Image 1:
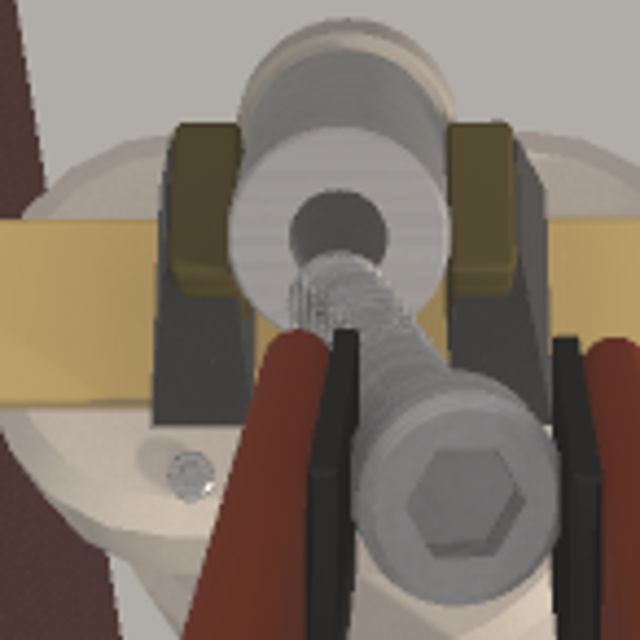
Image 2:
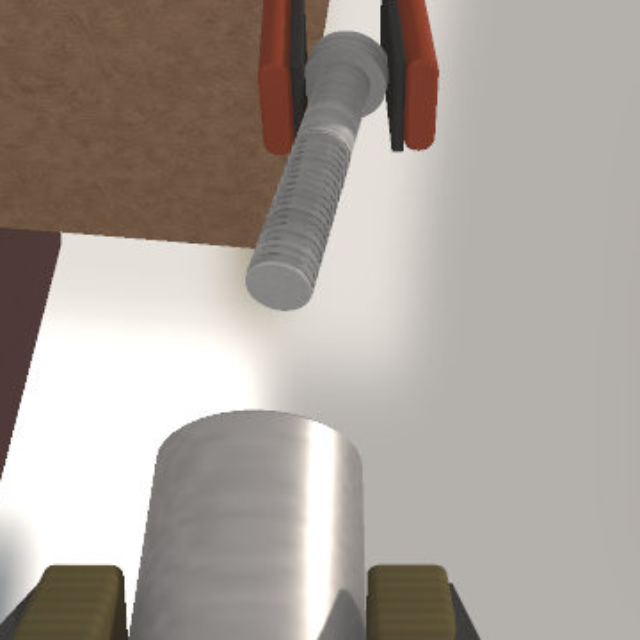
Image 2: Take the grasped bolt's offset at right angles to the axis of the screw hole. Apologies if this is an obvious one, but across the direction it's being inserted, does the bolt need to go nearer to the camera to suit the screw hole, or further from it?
nearer
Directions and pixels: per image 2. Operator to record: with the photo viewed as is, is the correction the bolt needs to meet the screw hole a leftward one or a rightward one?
Leftward
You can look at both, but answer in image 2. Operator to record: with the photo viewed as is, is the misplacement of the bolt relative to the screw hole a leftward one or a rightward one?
Rightward
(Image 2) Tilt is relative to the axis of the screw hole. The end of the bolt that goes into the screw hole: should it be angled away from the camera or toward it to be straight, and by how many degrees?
Away from the camera, 3.0°
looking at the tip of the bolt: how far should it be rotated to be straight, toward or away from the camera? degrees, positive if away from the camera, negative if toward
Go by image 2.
+3.0°
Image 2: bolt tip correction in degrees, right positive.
10.7
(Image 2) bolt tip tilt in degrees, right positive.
-10.7
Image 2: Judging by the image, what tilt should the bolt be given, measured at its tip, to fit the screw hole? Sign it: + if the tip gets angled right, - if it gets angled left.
10.7°
